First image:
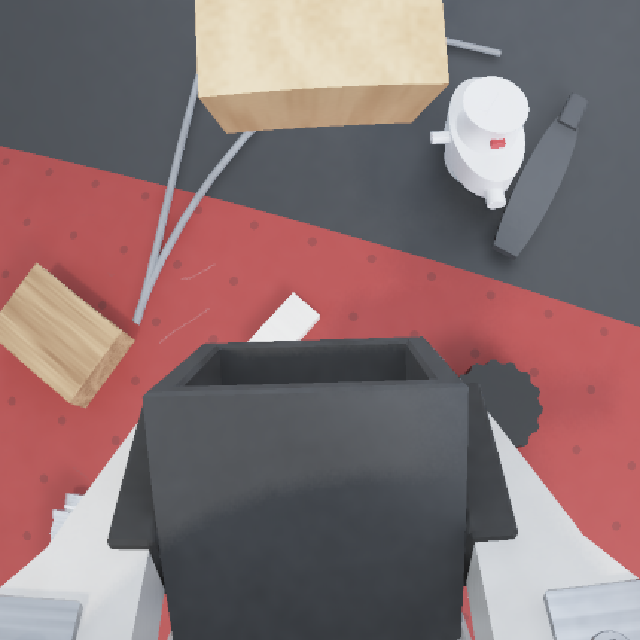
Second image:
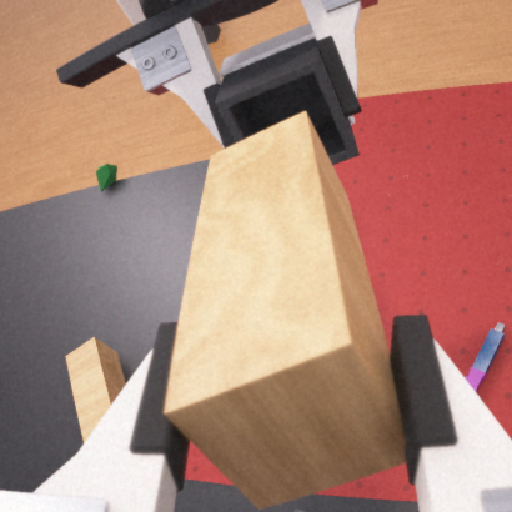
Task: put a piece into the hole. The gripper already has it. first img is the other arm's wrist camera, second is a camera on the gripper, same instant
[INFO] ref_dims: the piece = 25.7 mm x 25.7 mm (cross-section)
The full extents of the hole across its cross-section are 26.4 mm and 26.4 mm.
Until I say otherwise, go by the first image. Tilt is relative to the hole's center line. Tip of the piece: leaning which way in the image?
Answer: Right
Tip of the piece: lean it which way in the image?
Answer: Left
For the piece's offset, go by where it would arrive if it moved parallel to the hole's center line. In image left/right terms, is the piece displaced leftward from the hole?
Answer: No
